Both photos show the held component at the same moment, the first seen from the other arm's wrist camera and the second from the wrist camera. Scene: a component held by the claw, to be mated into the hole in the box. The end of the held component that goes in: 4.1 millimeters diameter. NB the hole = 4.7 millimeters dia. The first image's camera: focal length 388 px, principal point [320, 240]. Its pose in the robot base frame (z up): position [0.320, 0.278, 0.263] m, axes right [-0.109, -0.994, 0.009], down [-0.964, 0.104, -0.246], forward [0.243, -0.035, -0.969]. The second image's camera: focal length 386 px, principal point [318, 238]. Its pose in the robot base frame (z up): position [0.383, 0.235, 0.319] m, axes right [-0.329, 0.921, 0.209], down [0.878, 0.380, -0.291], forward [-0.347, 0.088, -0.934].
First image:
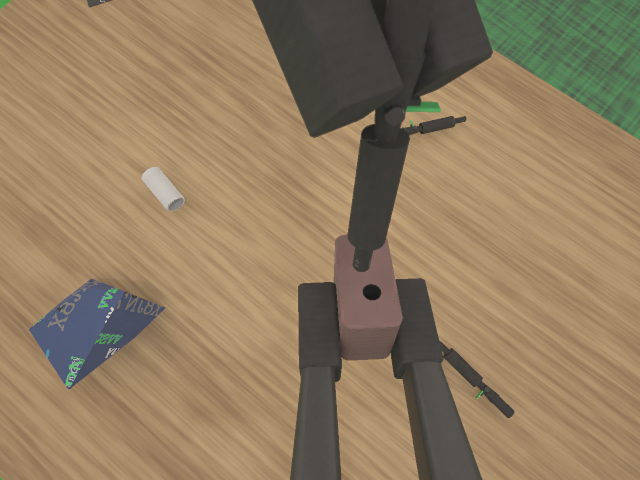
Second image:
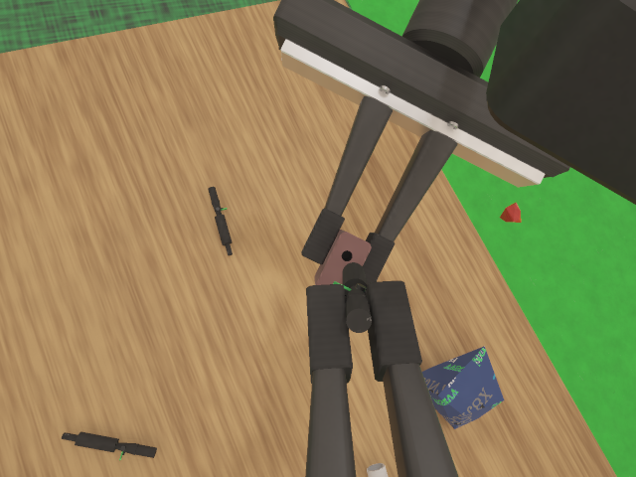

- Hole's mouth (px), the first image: [371, 292]
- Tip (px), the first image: [361, 265]
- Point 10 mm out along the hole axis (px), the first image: [376, 270]
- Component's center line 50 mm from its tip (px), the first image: [403, 41]
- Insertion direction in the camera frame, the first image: [0.01, 0.61, 0.79]
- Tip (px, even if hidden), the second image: [352, 267]
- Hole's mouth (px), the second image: [347, 256]
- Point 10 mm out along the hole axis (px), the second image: [349, 259]
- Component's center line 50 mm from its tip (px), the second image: [357, 306]
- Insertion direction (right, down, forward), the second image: [-0.04, -0.07, 1.00]
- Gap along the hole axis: 7.9 mm
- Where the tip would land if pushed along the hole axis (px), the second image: [350, 264]
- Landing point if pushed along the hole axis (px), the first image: [358, 283]
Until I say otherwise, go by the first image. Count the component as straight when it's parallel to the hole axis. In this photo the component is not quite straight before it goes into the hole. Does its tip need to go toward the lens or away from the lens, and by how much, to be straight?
Away from the lens, 7°
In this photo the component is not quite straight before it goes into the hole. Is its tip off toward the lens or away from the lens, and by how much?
Toward the lens, 7°
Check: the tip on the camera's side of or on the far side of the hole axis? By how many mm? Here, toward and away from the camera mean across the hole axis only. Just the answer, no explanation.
Far side, 1.9 mm
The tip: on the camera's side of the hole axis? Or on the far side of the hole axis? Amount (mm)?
Far side, 1.9 mm
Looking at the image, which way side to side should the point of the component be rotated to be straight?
Right
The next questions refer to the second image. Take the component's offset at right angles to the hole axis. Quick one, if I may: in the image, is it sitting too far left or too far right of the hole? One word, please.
right
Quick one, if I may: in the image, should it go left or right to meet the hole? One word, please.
left
